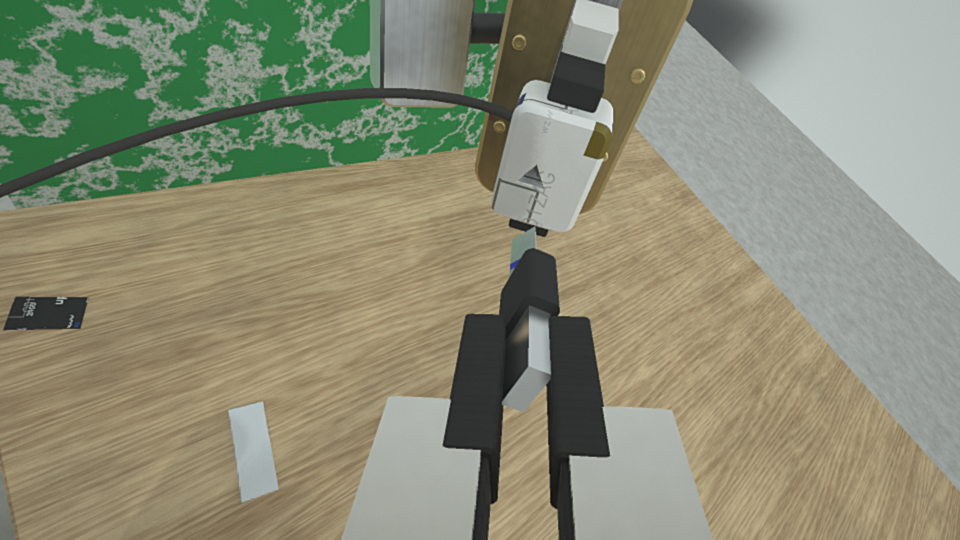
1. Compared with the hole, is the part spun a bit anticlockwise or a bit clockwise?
clockwise

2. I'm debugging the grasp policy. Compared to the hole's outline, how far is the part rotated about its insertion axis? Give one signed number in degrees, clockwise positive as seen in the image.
10.8°

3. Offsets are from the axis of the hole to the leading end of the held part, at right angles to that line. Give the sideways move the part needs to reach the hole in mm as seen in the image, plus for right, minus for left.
-3 mm

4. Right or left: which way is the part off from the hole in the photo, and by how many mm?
Right, 3 mm

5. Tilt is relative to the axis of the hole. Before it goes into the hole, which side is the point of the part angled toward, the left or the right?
It's angled toward the left.

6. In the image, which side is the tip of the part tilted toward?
Left

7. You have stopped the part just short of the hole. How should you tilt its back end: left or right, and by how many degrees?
Left, 6.2°

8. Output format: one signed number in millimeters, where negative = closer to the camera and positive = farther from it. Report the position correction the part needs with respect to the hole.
3

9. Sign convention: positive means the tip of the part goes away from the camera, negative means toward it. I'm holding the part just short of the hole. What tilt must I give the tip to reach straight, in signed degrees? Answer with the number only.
-10.2
